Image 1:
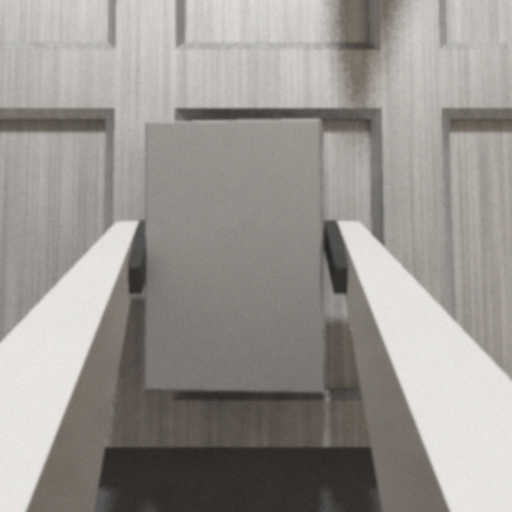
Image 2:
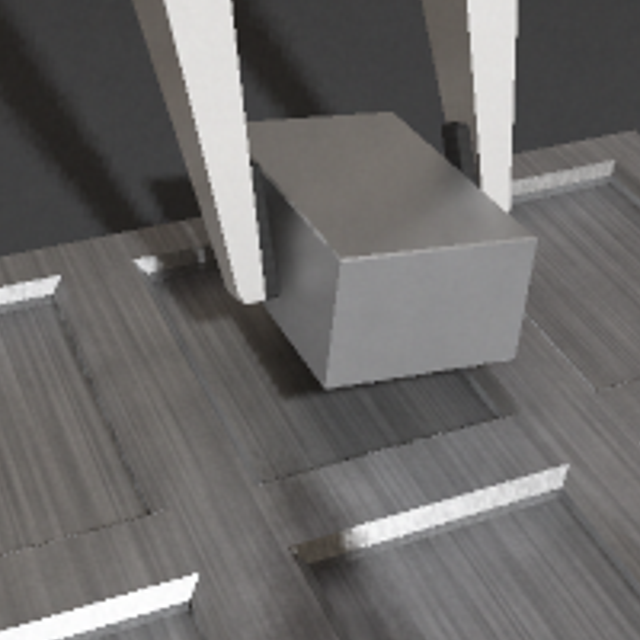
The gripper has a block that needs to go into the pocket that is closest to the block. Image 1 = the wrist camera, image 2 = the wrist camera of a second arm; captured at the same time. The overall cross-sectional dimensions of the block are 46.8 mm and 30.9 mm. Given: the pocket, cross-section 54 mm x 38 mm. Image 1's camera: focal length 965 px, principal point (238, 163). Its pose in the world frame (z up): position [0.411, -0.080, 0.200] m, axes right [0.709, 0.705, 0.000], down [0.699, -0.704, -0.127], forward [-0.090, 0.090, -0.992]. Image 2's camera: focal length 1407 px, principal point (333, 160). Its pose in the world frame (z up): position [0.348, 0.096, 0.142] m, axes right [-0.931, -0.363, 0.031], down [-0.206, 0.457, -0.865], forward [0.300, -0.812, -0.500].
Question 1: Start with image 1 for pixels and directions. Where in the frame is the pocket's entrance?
(278, 251)

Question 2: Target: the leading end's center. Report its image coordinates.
(244, 251)

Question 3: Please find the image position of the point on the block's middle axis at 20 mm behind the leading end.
(232, 254)

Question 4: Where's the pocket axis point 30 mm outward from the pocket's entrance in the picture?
(286, 244)

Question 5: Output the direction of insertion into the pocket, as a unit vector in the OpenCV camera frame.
[0.00, 0.13, 0.99]

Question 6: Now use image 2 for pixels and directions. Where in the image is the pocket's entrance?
(314, 330)

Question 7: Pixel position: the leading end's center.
(354, 295)

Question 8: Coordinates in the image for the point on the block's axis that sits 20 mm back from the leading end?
(369, 180)

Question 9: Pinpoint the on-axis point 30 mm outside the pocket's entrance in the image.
(319, 165)

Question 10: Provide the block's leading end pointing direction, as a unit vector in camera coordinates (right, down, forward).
[-0.11, 0.91, 0.41]

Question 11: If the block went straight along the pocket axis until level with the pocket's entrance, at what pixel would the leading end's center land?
(353, 320)

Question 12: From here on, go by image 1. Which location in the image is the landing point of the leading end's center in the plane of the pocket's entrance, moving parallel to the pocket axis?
(244, 252)

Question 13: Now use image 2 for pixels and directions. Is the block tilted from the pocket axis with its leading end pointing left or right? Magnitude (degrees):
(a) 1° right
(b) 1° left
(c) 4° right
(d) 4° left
d

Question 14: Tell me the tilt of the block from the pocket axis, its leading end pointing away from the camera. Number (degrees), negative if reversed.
-6

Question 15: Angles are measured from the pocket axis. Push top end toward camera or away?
toward

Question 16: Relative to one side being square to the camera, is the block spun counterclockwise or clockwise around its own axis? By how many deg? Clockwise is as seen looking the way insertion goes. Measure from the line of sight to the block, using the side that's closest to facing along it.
Counterclockwise, 28°

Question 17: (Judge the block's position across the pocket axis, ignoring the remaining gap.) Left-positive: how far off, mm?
-6 mm

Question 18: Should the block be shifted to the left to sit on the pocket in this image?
Yes

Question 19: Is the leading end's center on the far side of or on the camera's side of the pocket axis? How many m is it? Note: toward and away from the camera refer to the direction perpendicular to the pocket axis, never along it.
Far side, 0.003 m

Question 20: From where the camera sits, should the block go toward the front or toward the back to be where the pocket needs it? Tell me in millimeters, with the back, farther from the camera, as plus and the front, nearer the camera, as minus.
-3 mm
